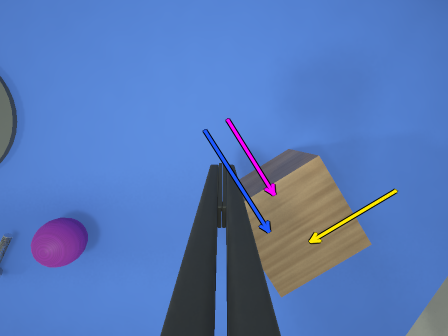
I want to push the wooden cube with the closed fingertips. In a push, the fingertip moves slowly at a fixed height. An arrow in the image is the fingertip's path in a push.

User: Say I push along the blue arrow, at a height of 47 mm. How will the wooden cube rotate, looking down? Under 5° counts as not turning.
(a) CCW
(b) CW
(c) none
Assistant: a
